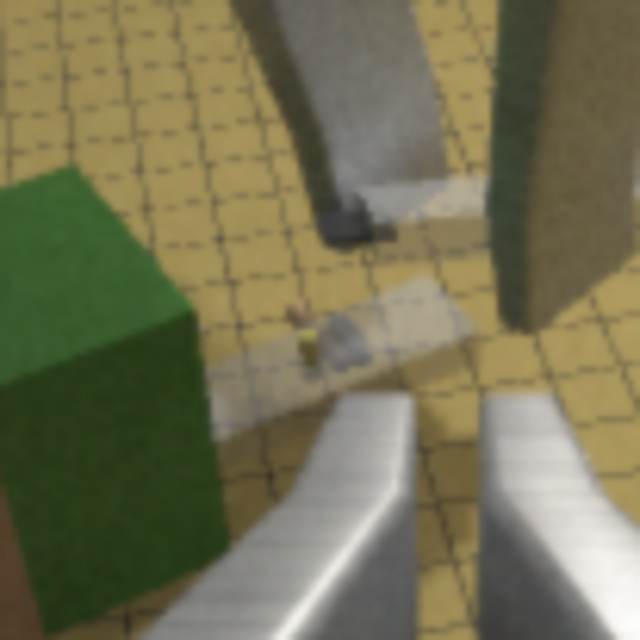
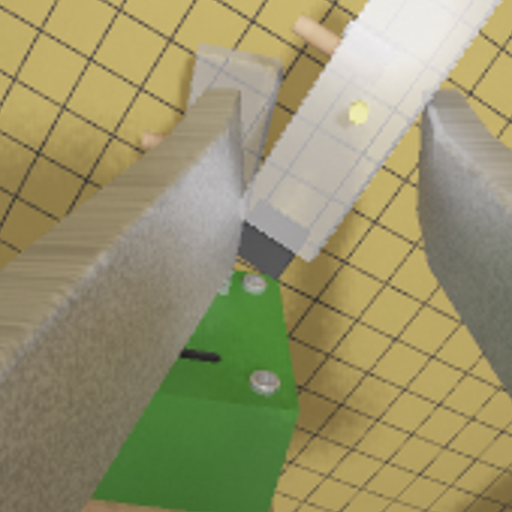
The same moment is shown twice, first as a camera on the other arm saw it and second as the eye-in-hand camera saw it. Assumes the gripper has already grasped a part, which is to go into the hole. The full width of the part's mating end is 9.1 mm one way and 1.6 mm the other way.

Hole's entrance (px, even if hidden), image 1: (143, 303)
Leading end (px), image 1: (319, 230)
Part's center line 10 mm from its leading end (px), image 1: (397, 223)
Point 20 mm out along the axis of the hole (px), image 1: (283, 250)
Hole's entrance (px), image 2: (191, 354)
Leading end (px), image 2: (252, 263)
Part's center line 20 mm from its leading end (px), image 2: (326, 155)
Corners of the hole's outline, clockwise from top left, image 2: (164, 347), (217, 354), (218, 361), (164, 353)
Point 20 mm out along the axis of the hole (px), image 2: (211, 253)
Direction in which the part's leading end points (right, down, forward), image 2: [-0.56, 0.81, 0.19]
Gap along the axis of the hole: 22.6 mm
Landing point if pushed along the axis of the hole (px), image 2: (225, 379)
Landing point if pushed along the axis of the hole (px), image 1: (157, 292)
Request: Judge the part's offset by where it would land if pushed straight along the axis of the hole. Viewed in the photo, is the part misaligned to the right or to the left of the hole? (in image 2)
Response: Right
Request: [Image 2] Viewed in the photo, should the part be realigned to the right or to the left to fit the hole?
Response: Left
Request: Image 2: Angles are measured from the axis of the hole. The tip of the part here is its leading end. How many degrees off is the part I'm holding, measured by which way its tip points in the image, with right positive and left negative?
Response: -20°
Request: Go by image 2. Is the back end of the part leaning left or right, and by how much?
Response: Right, 20°
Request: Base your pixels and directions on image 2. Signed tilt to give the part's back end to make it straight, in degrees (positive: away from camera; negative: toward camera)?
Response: -6°
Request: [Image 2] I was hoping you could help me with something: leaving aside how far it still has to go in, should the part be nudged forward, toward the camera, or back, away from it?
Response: back
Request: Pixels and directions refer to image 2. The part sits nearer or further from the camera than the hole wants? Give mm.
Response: Nearer, 4.9 mm.
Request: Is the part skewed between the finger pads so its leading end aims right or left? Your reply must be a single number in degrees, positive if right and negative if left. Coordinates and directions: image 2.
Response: -34
